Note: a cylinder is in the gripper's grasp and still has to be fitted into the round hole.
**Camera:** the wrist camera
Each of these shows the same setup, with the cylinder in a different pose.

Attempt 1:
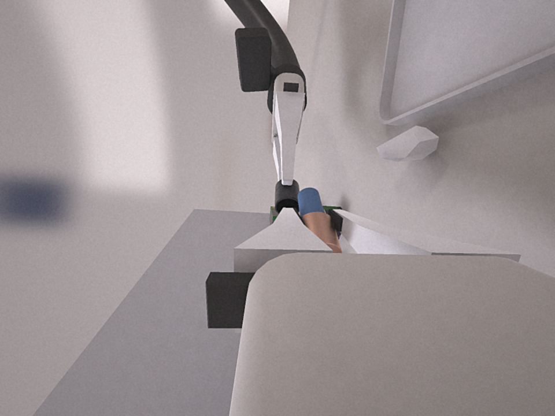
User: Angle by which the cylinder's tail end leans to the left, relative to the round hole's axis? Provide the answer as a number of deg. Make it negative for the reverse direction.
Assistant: -2
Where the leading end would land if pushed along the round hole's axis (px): (307, 191)
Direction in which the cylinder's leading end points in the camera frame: [-0.02, -0.70, 0.72]

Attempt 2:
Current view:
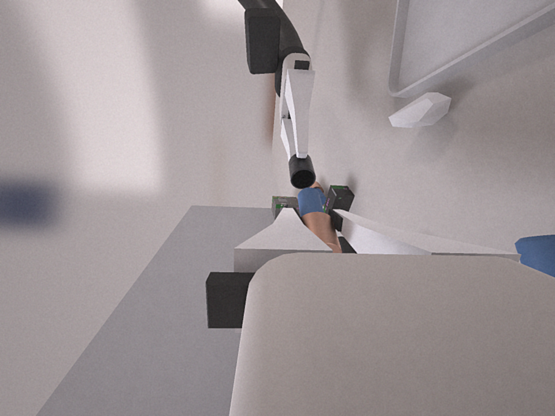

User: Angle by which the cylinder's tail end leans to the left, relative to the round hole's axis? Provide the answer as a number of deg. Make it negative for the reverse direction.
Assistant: 0
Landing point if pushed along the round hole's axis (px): (304, 174)
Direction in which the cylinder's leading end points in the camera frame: [-0.02, -0.70, 0.72]

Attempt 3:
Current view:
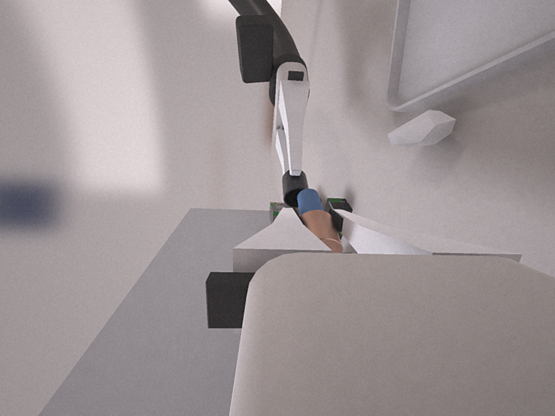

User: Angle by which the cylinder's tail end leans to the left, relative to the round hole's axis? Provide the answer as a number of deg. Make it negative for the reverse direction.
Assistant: -1
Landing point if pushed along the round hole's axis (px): (306, 190)
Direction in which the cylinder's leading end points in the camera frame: [-0.02, -0.64, 0.77]

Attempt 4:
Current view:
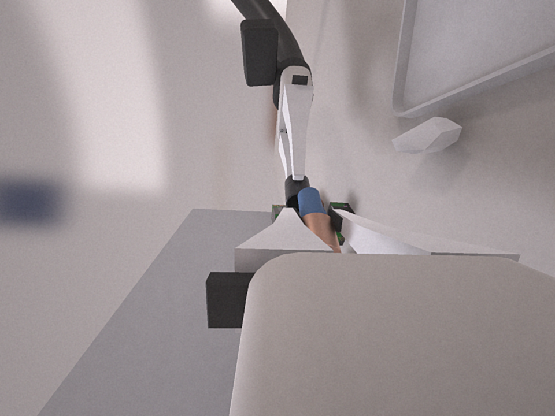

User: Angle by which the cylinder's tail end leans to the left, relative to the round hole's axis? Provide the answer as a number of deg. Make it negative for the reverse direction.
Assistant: 0
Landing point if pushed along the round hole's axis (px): (307, 191)
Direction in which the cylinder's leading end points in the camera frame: [-0.01, -0.72, 0.70]

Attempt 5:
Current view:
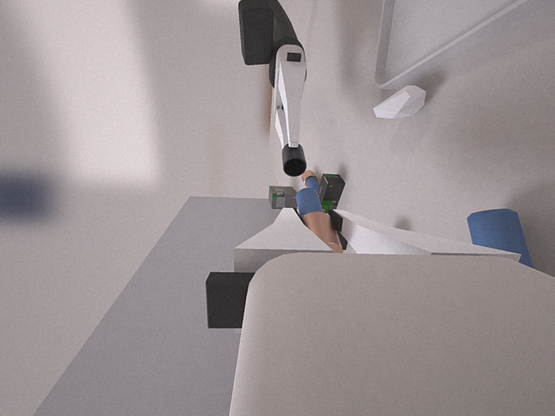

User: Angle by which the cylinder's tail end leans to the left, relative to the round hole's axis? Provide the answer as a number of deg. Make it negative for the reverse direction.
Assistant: -2
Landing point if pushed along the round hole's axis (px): (300, 161)
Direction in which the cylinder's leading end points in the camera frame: [-0.05, -0.69, 0.72]
